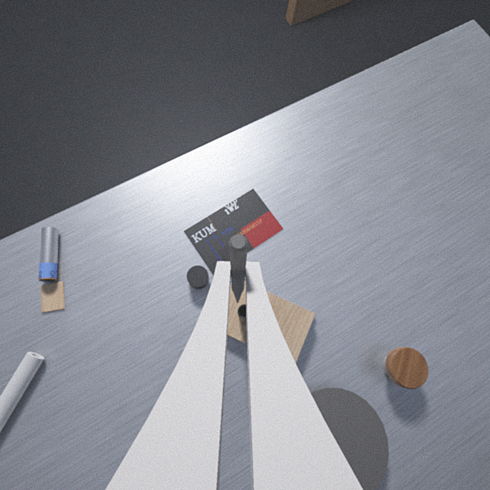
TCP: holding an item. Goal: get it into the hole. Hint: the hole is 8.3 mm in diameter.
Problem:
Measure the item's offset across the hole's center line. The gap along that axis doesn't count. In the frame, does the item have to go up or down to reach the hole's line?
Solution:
It has to go down in the frame.
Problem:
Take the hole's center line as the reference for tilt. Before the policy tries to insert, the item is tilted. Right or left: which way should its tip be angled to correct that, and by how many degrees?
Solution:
Right, 2 degrees
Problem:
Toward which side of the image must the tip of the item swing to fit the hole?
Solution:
Right
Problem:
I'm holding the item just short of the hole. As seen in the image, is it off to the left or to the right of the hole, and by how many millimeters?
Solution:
To the left, 4.2 mm
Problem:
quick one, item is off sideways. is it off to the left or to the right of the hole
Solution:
to the left
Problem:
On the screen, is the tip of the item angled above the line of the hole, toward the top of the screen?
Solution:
No
